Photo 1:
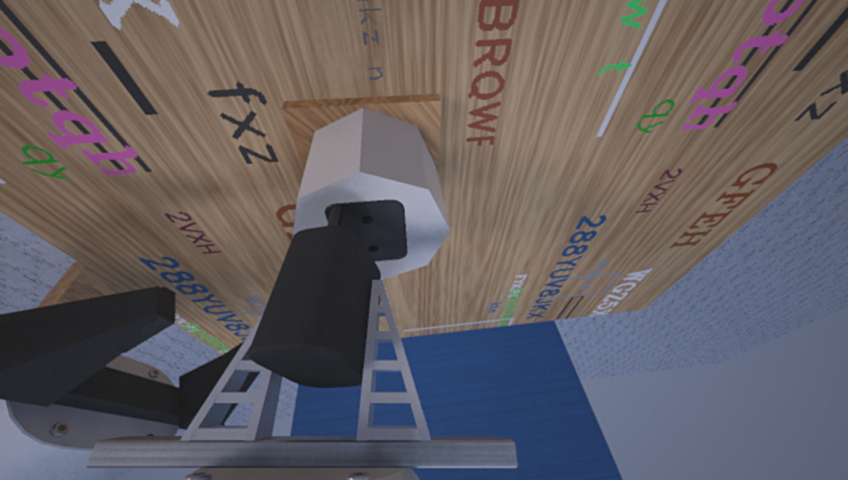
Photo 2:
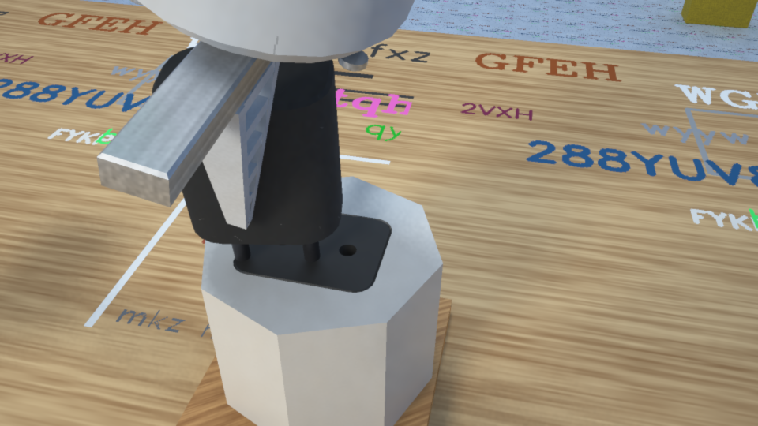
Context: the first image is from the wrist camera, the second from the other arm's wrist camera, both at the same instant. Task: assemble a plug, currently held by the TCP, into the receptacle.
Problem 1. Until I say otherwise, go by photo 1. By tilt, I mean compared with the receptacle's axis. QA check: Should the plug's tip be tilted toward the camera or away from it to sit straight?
The tip should be tilted 2° away from the camera.

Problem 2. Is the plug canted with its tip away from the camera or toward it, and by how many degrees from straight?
Tip toward the camera, 2°

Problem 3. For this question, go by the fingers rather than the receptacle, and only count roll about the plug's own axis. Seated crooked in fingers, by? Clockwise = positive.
-12°

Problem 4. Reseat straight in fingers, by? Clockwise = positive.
+12°

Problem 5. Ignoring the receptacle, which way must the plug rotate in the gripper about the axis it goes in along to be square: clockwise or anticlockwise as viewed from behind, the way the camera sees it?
clockwise

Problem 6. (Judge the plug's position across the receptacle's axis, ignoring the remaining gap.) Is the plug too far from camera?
No

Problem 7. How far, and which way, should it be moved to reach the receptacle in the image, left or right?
9.4 mm right

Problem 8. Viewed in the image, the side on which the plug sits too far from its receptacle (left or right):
Left

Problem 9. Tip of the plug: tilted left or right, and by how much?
Right by 6°

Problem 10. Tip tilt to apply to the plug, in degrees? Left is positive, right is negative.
+6°

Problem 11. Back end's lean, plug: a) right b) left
b

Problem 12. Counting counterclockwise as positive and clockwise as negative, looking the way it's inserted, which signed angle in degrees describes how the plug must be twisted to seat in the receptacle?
-12°

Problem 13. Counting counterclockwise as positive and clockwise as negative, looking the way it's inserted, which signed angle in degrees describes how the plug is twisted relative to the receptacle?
12°
